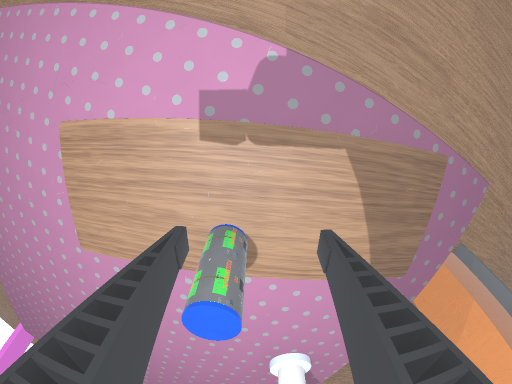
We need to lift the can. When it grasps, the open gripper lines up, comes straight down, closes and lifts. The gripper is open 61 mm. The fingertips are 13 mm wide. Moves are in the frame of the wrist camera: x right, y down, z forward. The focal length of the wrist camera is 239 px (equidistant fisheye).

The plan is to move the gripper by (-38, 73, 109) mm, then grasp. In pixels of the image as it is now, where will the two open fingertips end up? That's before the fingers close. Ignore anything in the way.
(185, 287) and (246, 291)

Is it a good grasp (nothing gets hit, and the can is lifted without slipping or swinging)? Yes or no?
Yes

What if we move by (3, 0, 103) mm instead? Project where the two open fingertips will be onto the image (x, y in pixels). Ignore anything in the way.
(223, 216) and (291, 218)

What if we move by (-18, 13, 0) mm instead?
(154, 261) and (279, 268)

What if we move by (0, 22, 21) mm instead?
(200, 269) and (307, 272)

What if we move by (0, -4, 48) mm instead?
(207, 219) and (300, 221)

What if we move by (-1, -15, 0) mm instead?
(184, 207) and (316, 210)

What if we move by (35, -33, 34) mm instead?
(261, 172) and (357, 176)

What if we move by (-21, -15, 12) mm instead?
(156, 203) and (273, 207)

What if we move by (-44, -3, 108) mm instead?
(175, 212) and (240, 214)
